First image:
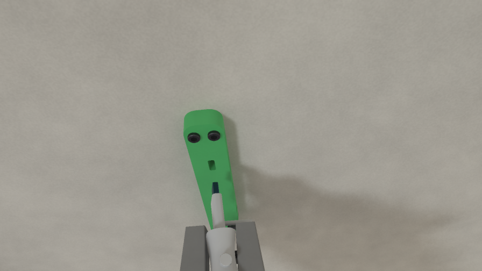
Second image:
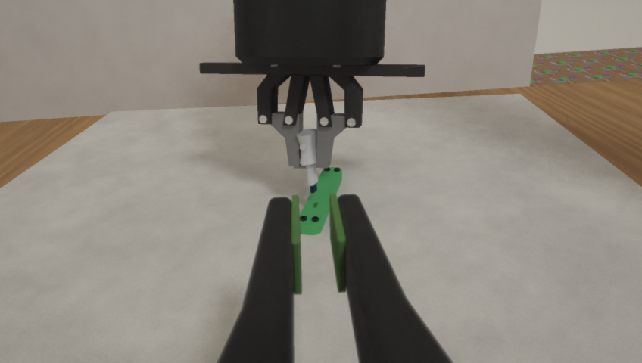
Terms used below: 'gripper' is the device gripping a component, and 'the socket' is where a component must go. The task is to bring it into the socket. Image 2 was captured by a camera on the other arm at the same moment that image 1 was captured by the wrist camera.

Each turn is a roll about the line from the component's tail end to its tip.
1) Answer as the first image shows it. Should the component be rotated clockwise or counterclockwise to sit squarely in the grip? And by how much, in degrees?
11.4° counterclockwise
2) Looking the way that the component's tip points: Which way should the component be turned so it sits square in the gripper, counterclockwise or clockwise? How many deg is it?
11.4° counterclockwise
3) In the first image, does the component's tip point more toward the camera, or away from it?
away
